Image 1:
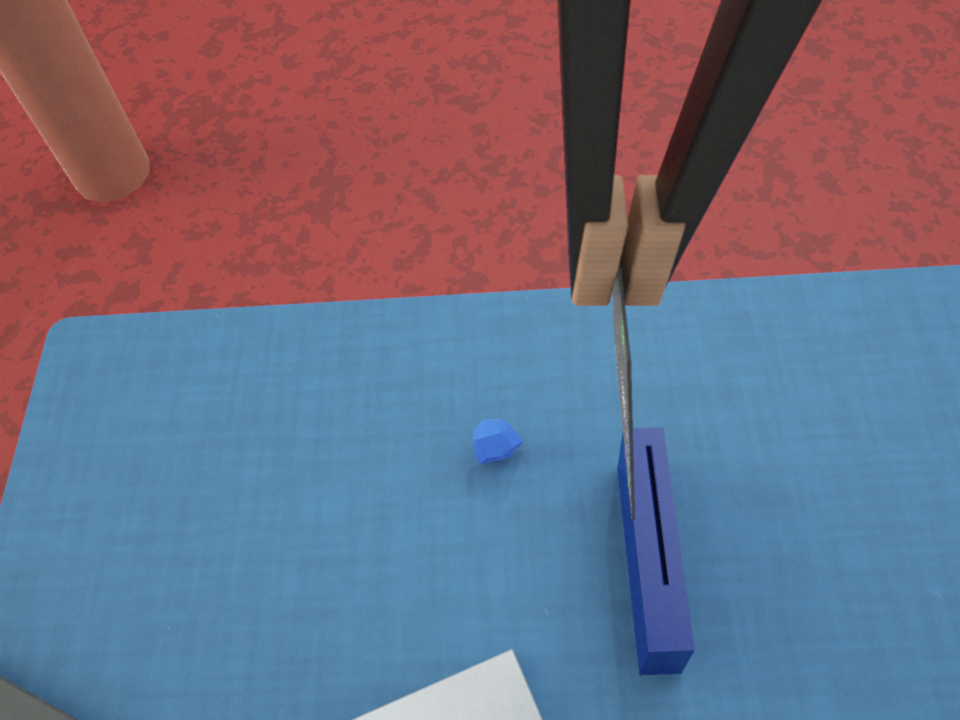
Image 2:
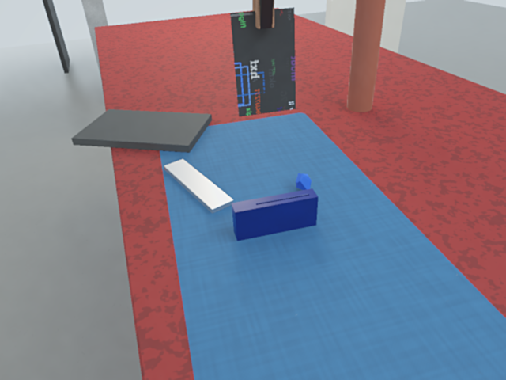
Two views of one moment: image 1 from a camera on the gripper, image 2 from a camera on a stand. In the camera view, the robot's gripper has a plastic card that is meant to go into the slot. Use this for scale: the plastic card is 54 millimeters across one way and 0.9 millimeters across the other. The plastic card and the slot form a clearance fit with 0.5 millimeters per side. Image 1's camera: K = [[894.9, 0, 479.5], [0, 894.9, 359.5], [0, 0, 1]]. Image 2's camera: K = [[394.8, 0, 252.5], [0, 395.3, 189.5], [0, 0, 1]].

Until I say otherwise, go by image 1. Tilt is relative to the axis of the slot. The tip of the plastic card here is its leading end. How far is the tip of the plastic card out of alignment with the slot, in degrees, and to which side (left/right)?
5 degrees, right
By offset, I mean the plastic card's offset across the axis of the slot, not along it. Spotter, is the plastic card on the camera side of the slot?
Yes
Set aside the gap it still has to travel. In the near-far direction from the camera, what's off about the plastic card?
It's too near the camera.
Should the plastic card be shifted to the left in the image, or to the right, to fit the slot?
It should be shifted to the right.
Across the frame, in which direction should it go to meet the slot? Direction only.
right
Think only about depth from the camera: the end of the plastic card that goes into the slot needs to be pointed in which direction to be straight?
Toward the camera
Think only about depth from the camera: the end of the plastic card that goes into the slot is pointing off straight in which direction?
Away from the camera
